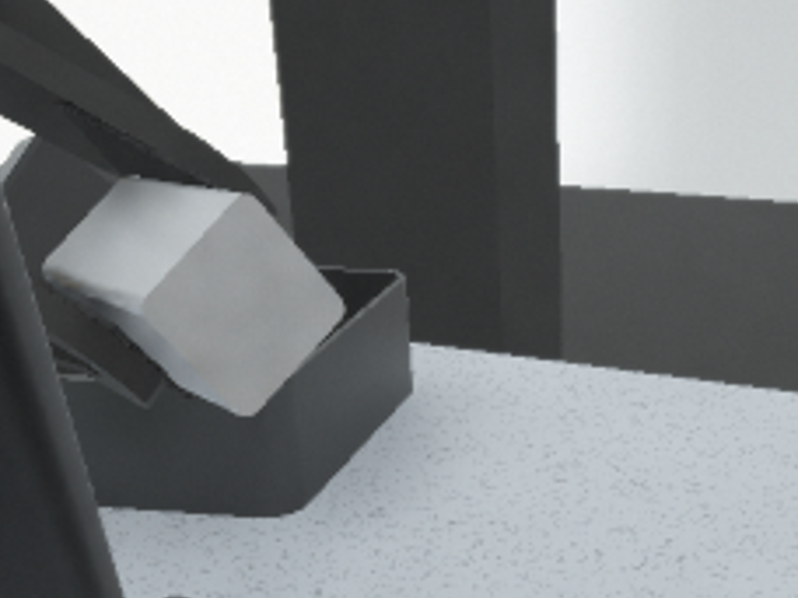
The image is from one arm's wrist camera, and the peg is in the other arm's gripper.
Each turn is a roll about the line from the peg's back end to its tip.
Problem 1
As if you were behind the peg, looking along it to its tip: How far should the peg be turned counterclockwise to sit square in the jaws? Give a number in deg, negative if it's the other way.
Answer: -8
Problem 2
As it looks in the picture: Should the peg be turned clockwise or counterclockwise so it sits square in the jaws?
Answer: counterclockwise
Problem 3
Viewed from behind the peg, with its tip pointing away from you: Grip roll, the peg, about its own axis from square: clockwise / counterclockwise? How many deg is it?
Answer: counterclockwise, 8°
